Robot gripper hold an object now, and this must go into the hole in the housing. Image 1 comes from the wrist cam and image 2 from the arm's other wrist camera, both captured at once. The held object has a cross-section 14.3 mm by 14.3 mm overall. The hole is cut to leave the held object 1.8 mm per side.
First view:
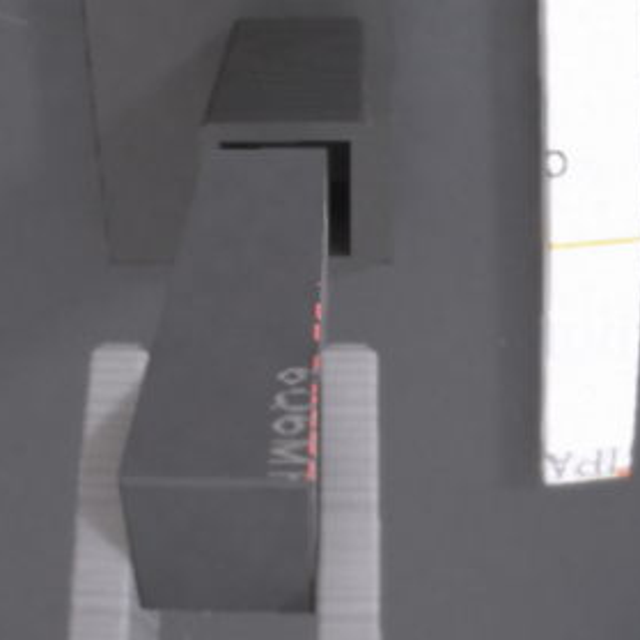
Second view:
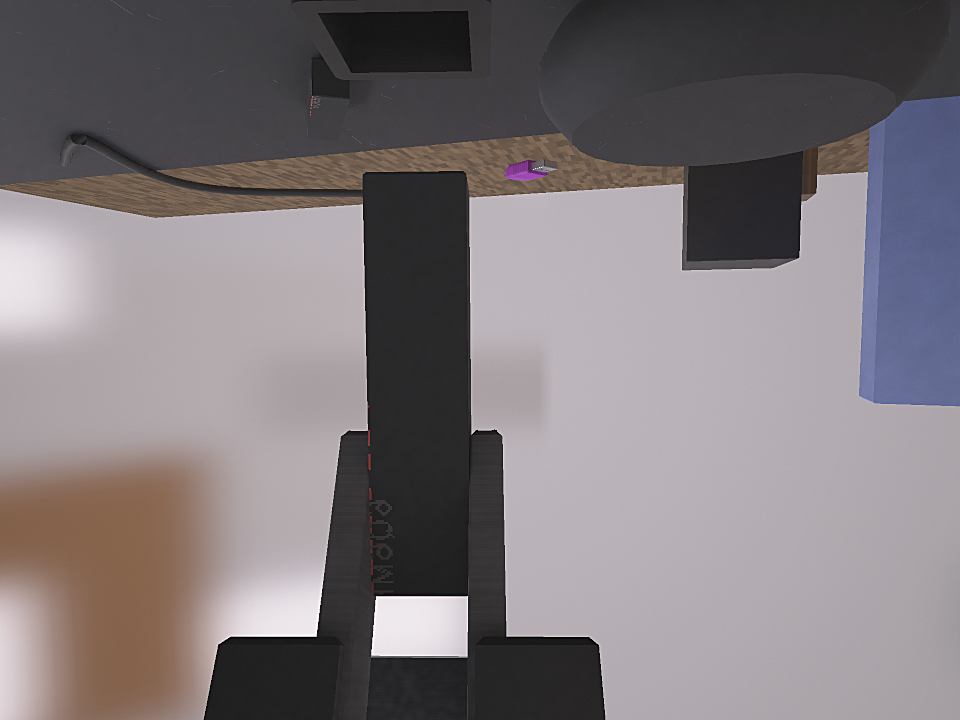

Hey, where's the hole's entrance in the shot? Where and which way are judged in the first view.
(286, 200)
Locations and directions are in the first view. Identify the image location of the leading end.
(269, 201)
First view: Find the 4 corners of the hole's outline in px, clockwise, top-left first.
(219, 141), (350, 140), (351, 256), (226, 257)
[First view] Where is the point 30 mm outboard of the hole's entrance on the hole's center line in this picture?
(274, 315)
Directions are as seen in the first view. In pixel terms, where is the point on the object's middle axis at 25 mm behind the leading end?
(253, 307)
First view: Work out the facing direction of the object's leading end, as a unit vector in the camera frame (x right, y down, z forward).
[0.01, -0.44, 0.90]
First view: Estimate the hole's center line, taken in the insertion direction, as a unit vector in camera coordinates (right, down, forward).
[0.01, -0.45, 0.89]
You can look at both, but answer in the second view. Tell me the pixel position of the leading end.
(419, 181)
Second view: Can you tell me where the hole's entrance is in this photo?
(403, 45)
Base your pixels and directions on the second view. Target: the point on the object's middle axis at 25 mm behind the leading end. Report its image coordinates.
(422, 349)
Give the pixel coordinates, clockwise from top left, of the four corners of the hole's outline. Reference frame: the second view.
(317, 12), (468, 10), (471, 71), (351, 72)
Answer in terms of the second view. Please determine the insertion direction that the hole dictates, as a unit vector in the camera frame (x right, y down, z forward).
[-0.01, -1.00, -0.07]
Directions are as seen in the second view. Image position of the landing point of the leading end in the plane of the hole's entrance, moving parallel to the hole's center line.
(418, 69)
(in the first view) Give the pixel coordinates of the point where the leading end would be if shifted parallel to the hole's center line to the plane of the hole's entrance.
(276, 148)
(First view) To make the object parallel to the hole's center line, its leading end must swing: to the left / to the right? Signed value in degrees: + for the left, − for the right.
0
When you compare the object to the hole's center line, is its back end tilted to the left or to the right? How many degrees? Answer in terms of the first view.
0 degrees
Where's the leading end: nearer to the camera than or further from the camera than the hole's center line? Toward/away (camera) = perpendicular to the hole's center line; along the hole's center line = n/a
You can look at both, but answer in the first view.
Nearer
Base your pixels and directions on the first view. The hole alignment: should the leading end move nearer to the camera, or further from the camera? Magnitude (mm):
8 mm further
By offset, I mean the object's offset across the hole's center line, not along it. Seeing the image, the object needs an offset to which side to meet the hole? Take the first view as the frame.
The right
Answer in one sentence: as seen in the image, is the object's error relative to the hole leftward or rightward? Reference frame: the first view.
Its error is leftward.
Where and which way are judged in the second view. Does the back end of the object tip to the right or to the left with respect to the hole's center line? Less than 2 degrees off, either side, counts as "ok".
ok
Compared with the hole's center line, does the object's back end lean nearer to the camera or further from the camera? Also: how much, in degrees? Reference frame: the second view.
0 degrees
